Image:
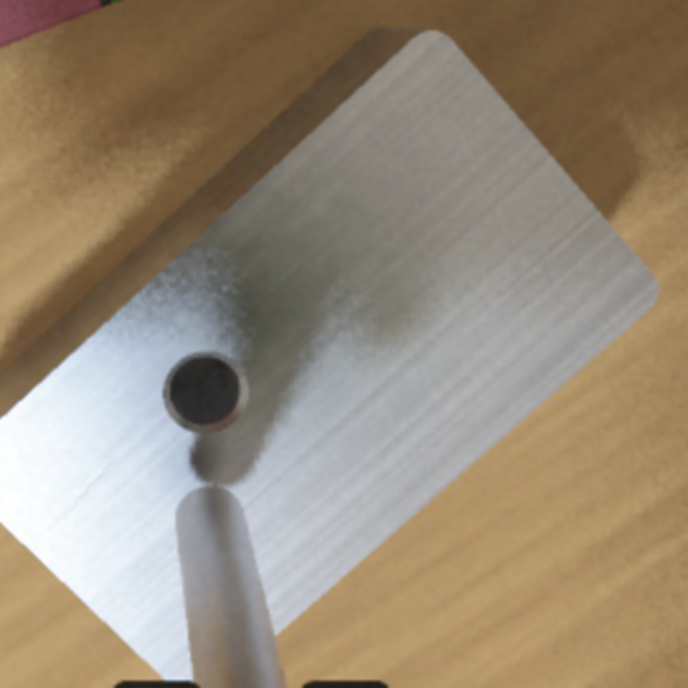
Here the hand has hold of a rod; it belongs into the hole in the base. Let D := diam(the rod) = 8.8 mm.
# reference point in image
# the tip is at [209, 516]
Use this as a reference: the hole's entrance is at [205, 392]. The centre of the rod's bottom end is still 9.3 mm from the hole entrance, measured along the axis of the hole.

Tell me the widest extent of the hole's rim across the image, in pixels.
71
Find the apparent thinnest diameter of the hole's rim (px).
68
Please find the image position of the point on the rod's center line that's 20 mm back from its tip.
[221, 584]
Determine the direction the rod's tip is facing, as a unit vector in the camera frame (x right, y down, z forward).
[0.00, -0.23, 0.97]
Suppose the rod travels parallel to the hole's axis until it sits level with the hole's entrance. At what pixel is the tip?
[201, 490]
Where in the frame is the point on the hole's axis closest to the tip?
[214, 413]
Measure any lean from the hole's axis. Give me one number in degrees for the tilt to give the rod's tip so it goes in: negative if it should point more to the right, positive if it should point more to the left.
+3°
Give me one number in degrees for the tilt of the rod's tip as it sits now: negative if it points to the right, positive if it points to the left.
-3°
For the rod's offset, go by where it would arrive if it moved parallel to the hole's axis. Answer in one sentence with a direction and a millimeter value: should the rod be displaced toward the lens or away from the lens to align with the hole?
It should be displaced 12.5 mm toward the lens.
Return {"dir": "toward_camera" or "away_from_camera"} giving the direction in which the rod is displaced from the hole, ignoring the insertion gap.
{"dir": "away_from_camera"}
